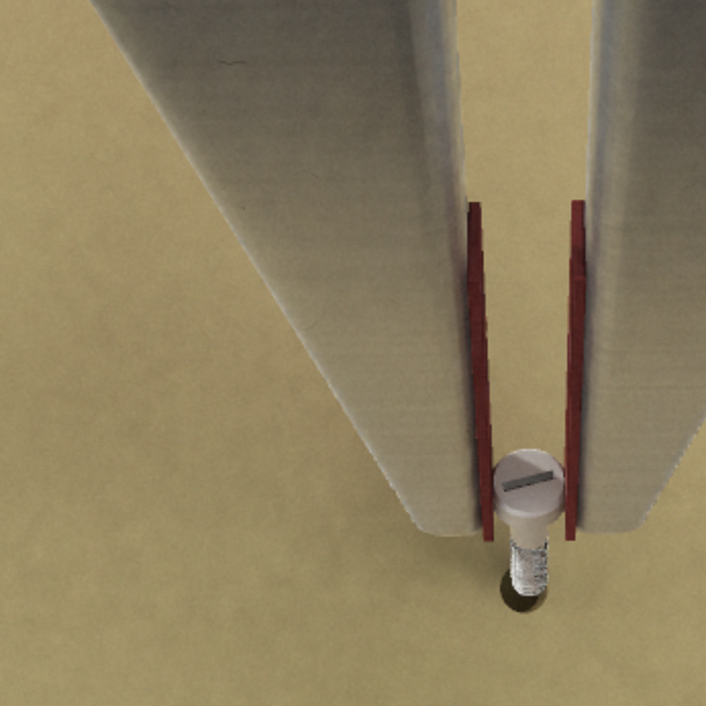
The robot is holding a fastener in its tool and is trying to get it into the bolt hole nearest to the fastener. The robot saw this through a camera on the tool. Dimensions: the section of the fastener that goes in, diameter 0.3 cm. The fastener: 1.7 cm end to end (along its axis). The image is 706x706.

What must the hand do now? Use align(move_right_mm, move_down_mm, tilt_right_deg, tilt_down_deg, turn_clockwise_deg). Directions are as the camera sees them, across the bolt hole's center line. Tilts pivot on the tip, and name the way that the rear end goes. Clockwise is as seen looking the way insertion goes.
align(0.0, 0.6, 12, 24, 0)

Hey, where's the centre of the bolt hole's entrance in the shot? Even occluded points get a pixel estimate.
(524, 588)

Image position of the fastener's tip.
(529, 580)

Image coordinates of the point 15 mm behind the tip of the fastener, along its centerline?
(528, 493)

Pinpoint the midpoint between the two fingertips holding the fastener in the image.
(529, 508)

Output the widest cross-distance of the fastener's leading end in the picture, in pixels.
37 px

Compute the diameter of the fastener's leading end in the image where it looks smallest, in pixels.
33 px

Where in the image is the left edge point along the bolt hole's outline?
(500, 588)

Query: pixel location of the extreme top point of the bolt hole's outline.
(524, 563)

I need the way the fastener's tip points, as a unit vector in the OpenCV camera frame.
[0.03, 0.48, 0.88]

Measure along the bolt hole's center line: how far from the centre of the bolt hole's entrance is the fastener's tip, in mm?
Can't tell exactly when looking along the axis: roughly 0 to 14 mm. A side view would help.

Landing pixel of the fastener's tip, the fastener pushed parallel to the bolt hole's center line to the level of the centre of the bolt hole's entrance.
(524, 580)
